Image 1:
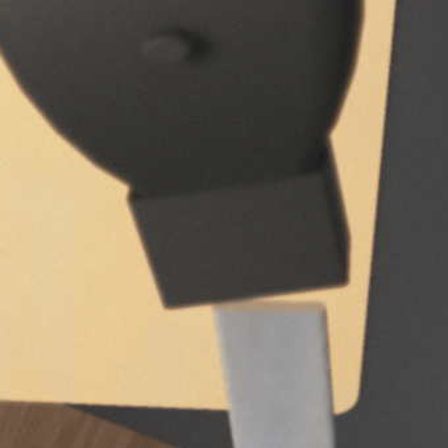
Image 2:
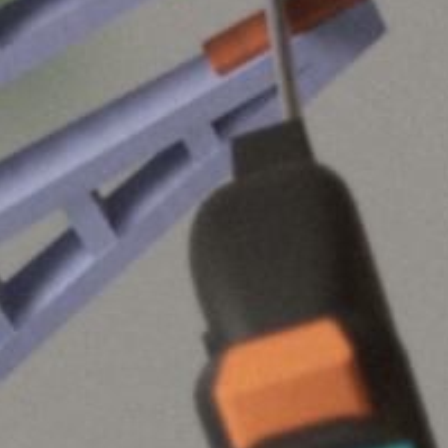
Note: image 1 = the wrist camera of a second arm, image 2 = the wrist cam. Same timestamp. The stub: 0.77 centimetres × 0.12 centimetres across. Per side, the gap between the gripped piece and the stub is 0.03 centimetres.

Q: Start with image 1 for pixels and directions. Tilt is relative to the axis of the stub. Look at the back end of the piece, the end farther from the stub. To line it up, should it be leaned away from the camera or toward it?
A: Toward it
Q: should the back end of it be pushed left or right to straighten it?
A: right
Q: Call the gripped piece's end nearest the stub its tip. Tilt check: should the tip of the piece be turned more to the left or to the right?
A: left
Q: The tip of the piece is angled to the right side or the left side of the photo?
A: It is angled to the right side.
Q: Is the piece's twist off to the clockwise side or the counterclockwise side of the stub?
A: counterclockwise
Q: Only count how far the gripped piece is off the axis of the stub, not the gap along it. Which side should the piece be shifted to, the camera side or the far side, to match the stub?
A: The far side, 1.2 mm.
